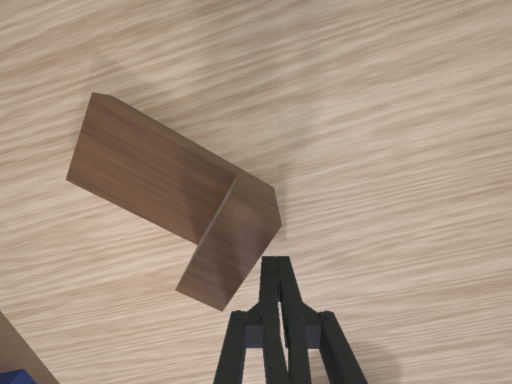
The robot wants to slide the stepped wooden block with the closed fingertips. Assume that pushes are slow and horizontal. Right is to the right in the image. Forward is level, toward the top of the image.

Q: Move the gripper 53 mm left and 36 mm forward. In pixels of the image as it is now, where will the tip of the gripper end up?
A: (196, 218)

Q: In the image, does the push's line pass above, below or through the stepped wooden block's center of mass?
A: Below it

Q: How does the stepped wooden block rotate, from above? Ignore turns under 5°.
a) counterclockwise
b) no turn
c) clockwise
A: c

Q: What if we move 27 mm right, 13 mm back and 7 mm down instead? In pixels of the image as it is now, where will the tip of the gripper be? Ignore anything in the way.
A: (309, 274)

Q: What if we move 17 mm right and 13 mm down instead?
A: (296, 254)
